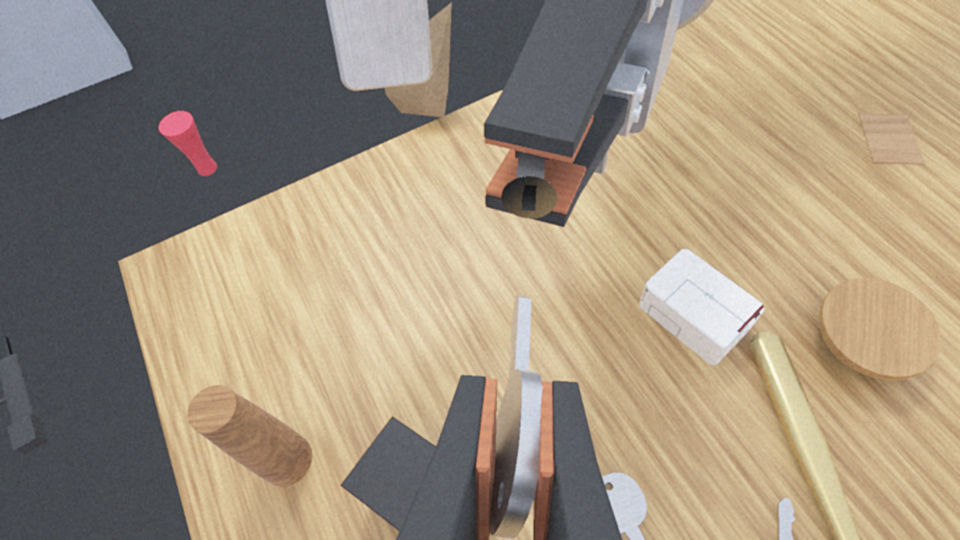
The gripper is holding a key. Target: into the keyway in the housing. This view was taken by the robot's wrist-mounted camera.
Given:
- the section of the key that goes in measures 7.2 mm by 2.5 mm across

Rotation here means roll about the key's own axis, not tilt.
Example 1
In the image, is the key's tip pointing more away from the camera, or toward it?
Away

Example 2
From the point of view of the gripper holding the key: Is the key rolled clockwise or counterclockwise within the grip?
Clockwise

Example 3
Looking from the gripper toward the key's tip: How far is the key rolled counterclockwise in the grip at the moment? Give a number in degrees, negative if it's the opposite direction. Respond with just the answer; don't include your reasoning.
-12
